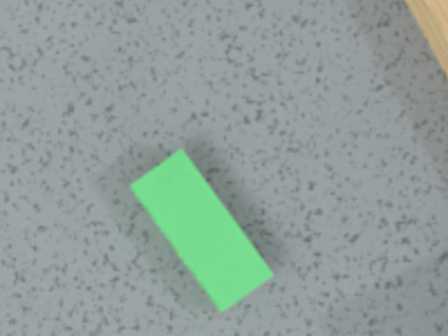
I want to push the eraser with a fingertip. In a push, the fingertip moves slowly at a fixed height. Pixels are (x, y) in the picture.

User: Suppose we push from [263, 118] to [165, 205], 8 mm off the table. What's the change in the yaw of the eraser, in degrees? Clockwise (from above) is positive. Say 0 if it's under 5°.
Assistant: -42
